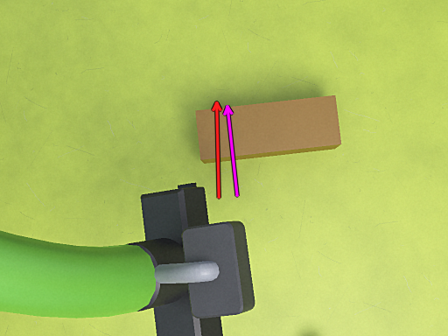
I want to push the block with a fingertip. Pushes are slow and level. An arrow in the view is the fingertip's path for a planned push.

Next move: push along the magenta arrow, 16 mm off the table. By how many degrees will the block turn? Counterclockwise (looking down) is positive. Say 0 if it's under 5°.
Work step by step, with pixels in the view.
The push goes from [237, 195] to [227, 106].
In the view, it goes mostly up.
The center of mass is at [267, 130].
The push's line passes left of the center of mass.
Pushing up, left of the center of mass, turns it clockwise.
Answer: -45
